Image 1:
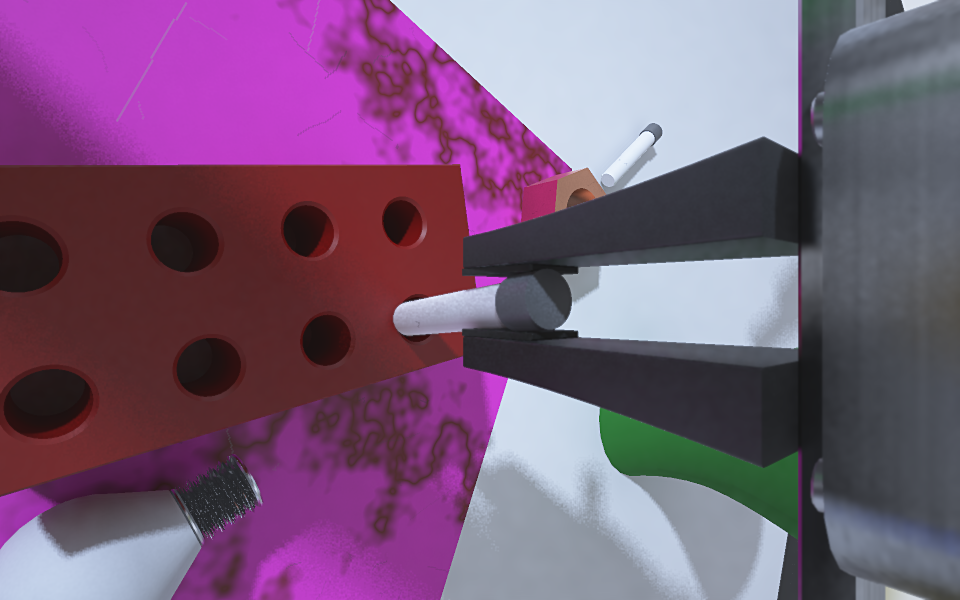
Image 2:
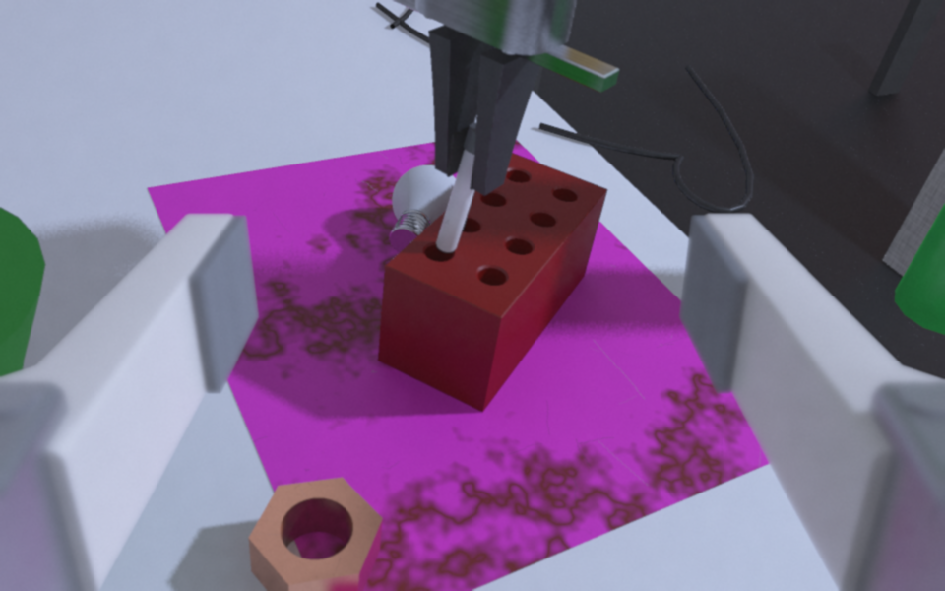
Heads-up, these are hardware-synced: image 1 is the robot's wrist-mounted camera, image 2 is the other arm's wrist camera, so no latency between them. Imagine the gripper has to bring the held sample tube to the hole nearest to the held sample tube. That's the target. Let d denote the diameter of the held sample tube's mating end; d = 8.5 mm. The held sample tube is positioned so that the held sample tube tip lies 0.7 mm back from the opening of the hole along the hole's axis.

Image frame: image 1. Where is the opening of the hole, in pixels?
(419, 319)
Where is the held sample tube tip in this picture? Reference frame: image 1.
(407, 319)
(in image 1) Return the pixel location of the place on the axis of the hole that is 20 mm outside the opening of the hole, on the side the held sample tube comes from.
(467, 321)
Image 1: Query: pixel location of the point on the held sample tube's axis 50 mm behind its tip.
(528, 301)
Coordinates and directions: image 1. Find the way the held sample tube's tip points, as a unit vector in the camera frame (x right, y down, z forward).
[-0.54, 0.09, 0.84]
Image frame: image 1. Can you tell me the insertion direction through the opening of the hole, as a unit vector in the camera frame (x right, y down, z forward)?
[-0.64, 0.00, 0.77]
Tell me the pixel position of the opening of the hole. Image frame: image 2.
(438, 251)
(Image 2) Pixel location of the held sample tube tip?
(445, 246)
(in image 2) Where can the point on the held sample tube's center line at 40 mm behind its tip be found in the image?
(471, 164)
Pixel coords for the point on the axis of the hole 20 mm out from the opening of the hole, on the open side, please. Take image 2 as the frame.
(443, 212)
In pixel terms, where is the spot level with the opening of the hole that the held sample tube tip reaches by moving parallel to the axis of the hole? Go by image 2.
(445, 247)
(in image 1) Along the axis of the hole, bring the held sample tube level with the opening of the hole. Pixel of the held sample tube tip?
(405, 319)
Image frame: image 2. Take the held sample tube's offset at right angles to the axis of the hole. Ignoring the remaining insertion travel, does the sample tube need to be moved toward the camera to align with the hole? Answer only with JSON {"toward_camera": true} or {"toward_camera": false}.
{"toward_camera": true}
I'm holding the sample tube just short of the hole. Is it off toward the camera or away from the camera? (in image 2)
It's off away from the camera.
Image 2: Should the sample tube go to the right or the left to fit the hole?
It should go to the left.
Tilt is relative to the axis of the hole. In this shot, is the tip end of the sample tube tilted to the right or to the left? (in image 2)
It's tilted to the left.
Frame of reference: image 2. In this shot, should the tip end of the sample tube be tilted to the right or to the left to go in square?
It should be tilted to the right.
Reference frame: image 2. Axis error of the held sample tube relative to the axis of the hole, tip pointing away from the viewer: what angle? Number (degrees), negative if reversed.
-3
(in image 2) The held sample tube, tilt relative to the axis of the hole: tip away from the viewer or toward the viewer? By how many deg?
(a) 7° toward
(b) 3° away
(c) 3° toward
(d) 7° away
c
